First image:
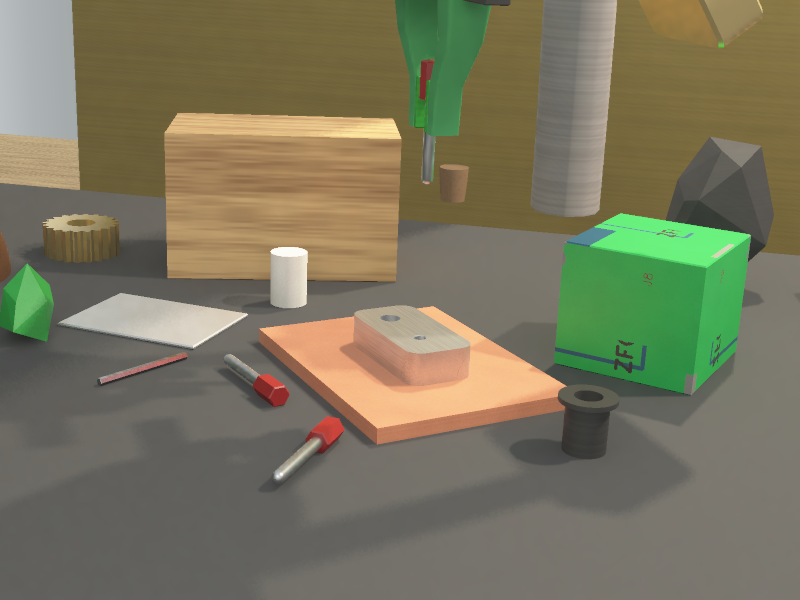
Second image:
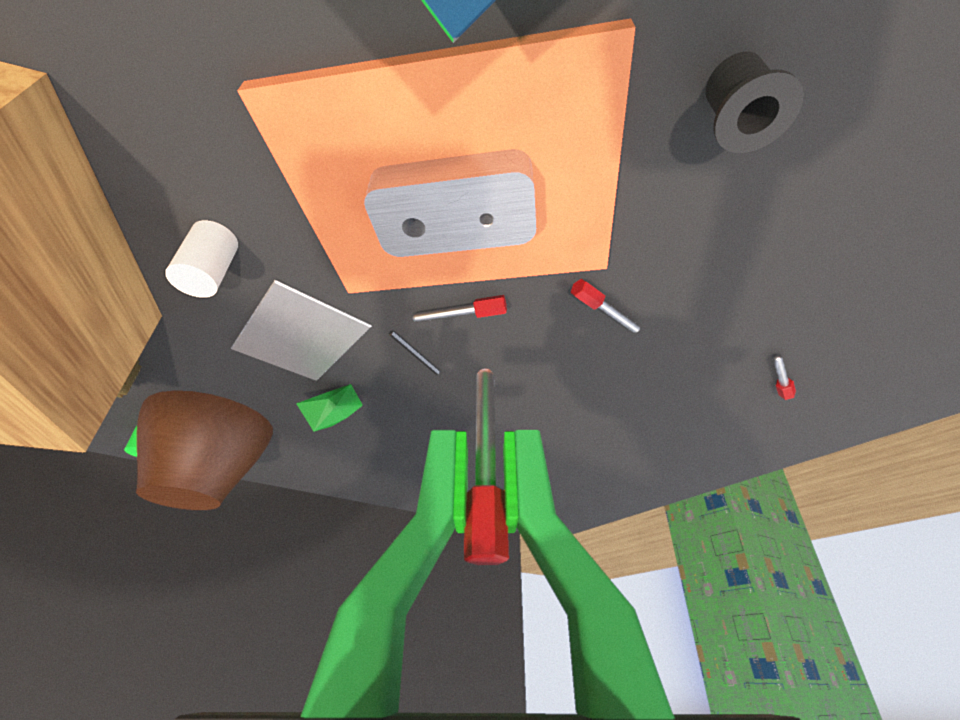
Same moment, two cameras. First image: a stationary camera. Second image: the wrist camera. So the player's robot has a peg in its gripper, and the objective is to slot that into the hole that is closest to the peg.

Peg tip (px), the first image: (426, 183)
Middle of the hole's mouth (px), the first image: (419, 337)
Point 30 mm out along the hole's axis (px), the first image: (422, 268)
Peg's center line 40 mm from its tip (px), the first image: (432, 83)
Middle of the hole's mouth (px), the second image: (486, 219)
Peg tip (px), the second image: (485, 370)
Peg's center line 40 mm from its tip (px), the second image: (485, 518)
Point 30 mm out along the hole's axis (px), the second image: (485, 278)
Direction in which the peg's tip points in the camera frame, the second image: [0.00, -0.81, 0.58]
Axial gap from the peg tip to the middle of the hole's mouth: 65.5 mm
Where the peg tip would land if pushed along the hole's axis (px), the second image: (486, 219)
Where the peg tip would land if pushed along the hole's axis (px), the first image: (419, 337)
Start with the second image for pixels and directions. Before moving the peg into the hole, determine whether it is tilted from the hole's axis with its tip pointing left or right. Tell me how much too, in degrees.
Left, 0.6°
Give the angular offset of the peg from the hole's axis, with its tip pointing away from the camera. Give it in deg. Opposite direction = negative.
0.2
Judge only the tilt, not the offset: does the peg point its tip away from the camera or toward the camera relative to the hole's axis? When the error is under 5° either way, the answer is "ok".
ok
